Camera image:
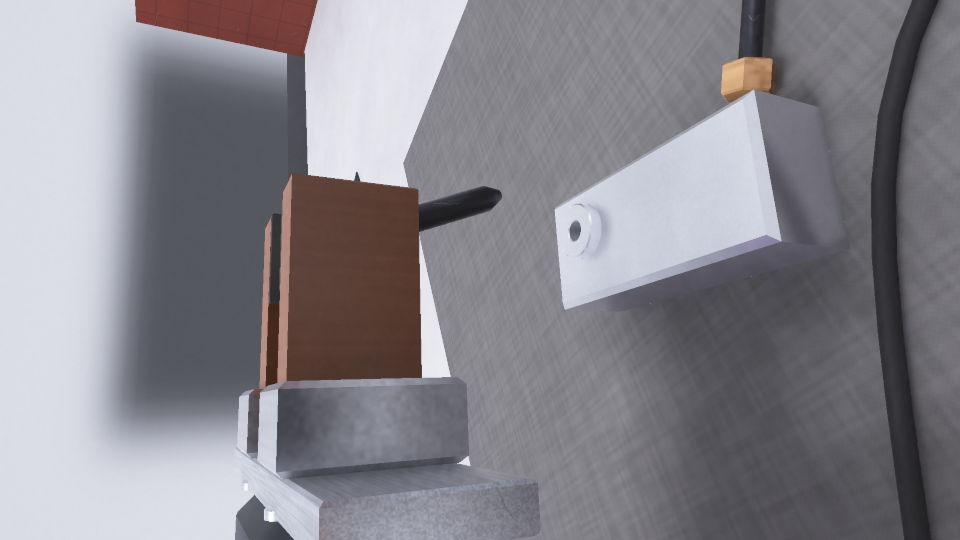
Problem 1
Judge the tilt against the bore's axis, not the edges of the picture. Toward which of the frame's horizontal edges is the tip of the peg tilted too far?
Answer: Toward the top edge
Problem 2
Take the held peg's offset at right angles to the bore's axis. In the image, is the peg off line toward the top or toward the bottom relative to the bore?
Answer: Toward the top
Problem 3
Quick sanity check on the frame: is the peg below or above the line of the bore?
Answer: Above
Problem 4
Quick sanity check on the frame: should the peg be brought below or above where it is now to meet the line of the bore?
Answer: Below
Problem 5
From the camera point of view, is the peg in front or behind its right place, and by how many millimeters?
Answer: In front, 30 mm
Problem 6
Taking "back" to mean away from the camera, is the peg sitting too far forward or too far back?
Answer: too far forward
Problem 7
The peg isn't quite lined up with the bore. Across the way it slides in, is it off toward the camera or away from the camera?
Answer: toward
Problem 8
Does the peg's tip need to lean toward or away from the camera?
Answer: It needs to lean toward the camera.
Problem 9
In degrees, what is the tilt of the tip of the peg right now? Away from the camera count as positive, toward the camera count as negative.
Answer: +6°
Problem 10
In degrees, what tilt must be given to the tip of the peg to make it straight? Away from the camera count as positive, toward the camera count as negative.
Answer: -6°
